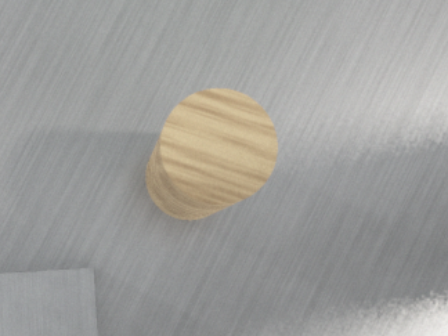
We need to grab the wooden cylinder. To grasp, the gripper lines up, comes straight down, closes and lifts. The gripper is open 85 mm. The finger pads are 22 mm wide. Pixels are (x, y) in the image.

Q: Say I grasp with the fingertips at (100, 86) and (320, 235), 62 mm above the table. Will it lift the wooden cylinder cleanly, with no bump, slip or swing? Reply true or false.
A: true
